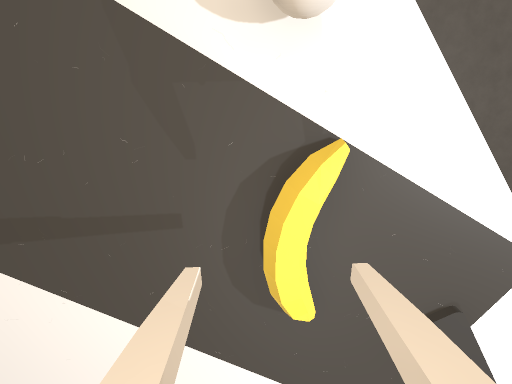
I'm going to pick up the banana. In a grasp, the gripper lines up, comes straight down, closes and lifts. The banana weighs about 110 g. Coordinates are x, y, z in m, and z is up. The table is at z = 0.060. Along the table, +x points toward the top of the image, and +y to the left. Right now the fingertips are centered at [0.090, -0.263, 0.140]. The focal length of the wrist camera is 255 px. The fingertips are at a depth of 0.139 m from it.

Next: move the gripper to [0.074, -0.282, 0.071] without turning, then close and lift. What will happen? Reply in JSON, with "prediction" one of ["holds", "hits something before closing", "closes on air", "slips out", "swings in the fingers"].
{"prediction": "holds"}
